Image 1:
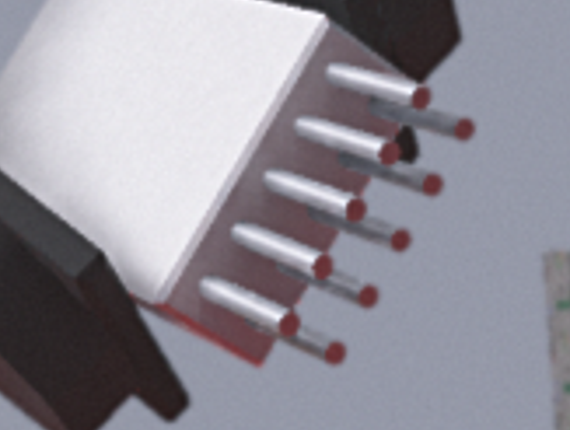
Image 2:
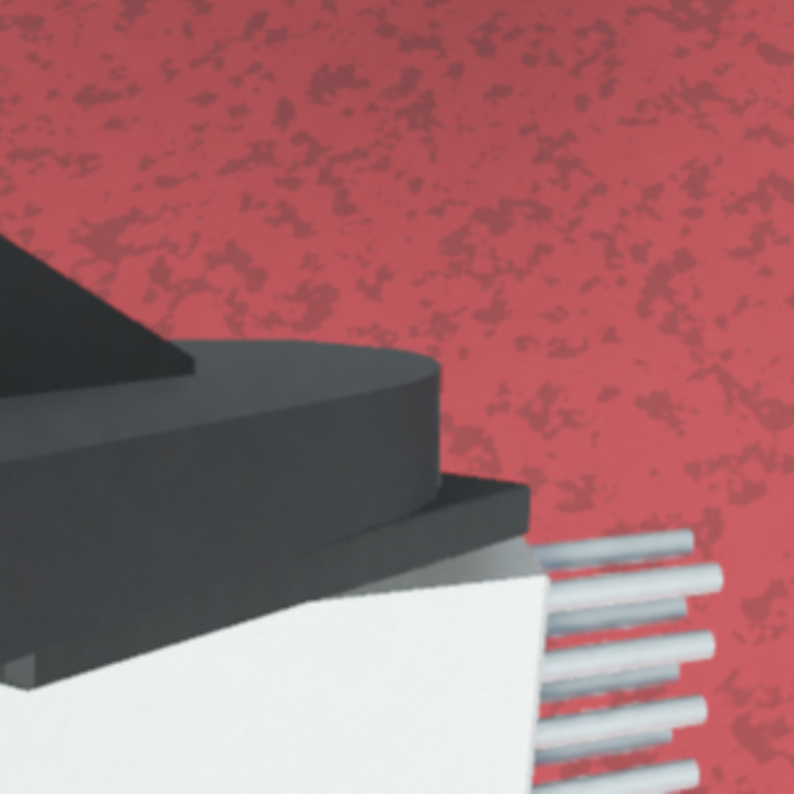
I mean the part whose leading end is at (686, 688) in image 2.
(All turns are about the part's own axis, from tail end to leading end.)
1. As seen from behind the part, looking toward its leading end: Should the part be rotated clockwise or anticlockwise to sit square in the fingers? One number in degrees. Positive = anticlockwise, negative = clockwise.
14
